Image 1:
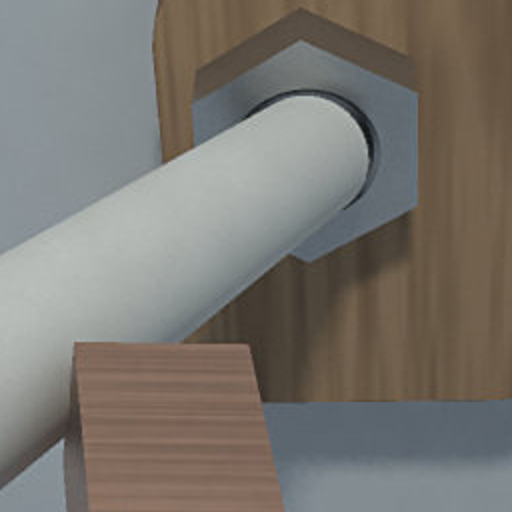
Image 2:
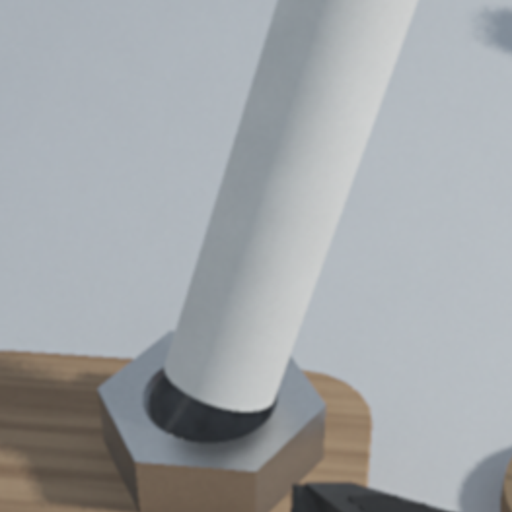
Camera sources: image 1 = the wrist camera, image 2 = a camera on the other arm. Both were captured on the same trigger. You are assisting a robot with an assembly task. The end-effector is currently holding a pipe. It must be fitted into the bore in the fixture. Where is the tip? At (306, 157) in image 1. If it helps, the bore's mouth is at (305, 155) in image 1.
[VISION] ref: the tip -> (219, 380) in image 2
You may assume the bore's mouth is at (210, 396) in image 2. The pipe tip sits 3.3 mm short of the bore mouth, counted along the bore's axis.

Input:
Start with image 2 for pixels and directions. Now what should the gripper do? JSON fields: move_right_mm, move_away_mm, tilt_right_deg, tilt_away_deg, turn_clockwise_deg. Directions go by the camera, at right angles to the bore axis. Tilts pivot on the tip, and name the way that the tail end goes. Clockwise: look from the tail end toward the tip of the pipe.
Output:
{"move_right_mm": -1.4, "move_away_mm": 0.5, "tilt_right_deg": -18, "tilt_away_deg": -14, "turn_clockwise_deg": 0}
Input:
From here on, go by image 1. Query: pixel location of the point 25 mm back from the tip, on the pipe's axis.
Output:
(243, 200)
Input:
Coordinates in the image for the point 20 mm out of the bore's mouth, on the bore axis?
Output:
(305, 232)
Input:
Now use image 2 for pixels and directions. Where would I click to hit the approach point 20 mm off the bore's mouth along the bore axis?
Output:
(205, 285)
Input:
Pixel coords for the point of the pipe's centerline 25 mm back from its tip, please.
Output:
(273, 219)
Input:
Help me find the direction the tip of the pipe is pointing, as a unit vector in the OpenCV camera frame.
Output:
[-0.26, 0.84, 0.47]
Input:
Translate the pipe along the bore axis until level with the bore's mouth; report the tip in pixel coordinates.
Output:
(220, 398)
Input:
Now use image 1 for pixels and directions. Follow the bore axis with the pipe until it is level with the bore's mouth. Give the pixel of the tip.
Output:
(306, 145)
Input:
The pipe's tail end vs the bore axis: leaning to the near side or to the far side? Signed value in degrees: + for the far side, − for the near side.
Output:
-16.0
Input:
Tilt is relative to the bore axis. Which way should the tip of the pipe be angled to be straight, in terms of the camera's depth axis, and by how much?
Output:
Toward the camera, 16.0°
